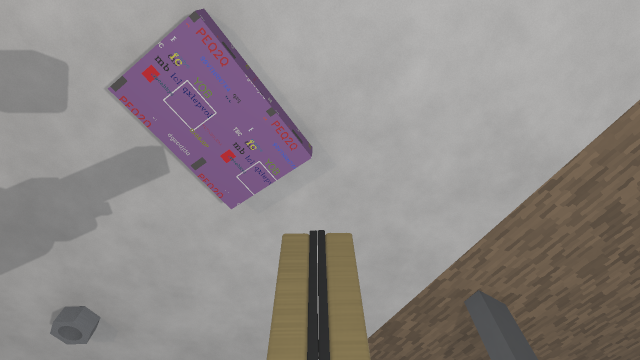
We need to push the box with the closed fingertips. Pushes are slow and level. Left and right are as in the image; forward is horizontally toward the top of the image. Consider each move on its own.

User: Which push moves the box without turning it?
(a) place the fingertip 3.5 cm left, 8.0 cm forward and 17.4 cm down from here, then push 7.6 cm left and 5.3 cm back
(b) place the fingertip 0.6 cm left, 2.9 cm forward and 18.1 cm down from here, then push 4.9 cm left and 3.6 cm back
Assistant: (b)

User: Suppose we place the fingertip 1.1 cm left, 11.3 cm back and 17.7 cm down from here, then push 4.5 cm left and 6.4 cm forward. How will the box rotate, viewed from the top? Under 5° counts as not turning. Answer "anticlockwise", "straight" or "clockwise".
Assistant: straight
